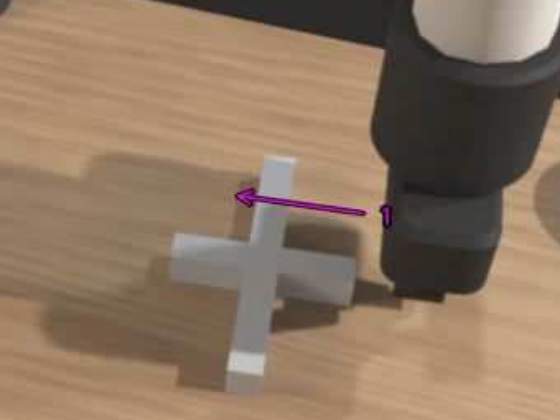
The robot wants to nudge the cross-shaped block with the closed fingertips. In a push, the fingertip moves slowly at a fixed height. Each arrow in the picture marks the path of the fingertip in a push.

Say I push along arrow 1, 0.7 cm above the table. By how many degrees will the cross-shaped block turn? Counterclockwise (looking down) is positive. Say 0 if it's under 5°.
26
